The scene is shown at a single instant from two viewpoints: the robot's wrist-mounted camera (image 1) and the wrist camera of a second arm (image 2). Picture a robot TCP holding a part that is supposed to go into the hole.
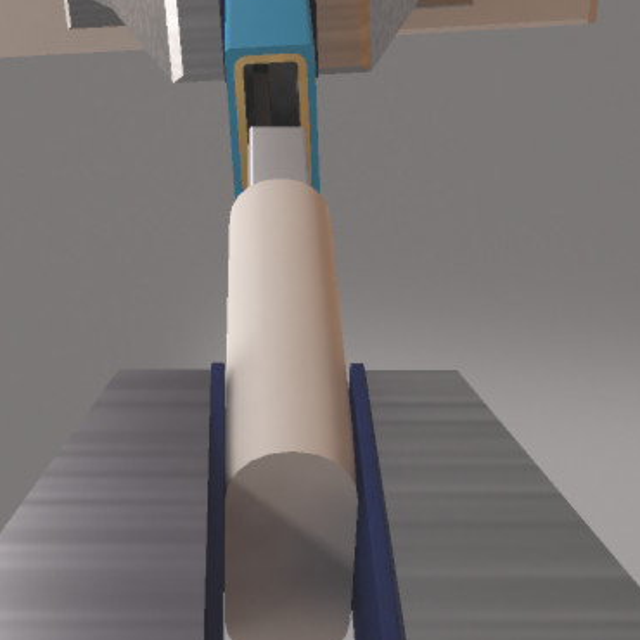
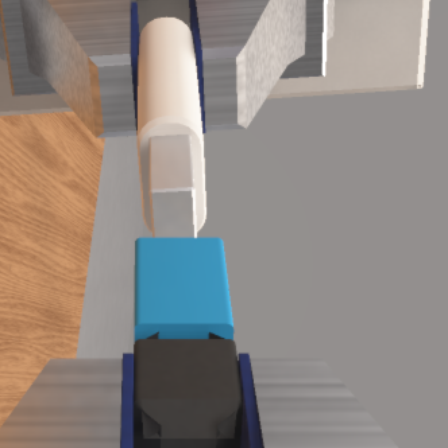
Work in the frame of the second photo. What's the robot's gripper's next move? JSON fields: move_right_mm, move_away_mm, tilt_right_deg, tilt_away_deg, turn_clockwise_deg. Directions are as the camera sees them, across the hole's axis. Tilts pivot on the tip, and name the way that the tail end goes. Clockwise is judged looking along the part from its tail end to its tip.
{"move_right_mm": -0.1, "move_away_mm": 0.0, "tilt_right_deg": 0, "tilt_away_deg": 1, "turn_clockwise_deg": -4}
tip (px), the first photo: (275, 192)
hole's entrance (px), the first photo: (273, 125)
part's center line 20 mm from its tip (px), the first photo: (280, 331)
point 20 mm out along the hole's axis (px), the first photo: (279, 244)
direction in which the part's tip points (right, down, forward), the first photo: [0.00, -0.50, 0.87]
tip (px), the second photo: (174, 240)
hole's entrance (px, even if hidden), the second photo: (177, 308)
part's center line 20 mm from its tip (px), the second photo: (171, 149)
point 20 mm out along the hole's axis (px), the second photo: (172, 201)
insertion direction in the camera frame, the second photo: [0.00, 0.54, -0.84]
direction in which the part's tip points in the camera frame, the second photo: [0.00, 0.55, -0.83]
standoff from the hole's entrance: 12 mm
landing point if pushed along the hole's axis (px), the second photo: (178, 308)
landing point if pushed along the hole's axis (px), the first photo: (272, 126)
